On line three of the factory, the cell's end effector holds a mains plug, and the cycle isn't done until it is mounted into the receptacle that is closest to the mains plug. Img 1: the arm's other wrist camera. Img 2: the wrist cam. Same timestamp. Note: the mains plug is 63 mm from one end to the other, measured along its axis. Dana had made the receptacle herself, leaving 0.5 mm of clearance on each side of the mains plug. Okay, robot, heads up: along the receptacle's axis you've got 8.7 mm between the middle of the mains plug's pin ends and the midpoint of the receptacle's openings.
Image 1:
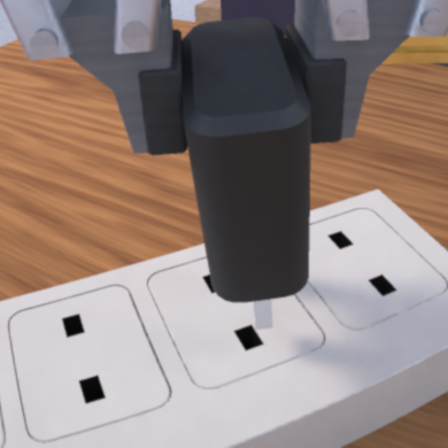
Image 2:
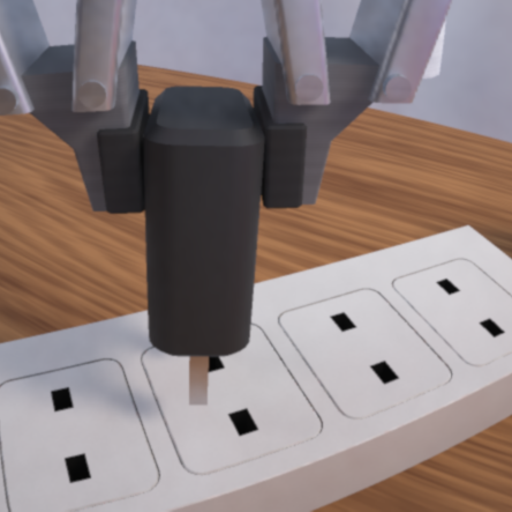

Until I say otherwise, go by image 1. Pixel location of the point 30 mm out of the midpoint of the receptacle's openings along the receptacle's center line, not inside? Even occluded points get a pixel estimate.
(225, 219)
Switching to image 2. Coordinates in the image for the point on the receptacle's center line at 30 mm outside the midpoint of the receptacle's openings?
(225, 299)
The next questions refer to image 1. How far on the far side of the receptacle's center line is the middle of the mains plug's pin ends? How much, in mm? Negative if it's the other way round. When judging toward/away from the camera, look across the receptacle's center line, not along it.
0.0
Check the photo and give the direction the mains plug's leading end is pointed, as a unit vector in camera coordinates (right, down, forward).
[0.05, 0.78, 0.63]
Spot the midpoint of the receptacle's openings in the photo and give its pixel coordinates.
(231, 308)
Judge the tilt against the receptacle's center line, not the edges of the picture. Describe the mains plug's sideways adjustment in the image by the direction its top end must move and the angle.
Right, 3°
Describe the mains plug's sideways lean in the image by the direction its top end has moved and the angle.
Left, 3°
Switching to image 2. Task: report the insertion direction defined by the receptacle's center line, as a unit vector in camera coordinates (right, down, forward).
[0.01, 0.85, 0.53]
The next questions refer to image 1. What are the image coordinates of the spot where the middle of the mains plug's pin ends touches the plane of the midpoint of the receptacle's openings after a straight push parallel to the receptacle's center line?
(257, 307)
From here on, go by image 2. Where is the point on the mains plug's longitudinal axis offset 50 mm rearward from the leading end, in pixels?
(201, 169)
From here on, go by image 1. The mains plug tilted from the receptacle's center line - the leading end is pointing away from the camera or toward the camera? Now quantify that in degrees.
Away, 7°
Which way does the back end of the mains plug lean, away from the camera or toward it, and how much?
Toward the camera, 7 degrees.
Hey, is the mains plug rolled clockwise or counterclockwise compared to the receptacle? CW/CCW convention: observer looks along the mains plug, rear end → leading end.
Clockwise
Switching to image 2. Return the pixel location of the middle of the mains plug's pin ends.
(197, 366)
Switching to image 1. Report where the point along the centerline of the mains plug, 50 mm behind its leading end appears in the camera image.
(242, 120)
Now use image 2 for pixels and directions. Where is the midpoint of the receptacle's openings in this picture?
(226, 390)
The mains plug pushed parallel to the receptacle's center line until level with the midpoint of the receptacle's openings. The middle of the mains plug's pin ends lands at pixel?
(198, 389)
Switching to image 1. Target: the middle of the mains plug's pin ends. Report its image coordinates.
(257, 284)
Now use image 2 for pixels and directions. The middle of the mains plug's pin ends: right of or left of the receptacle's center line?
Left
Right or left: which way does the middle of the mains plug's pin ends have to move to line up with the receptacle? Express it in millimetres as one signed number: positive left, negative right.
-6.9
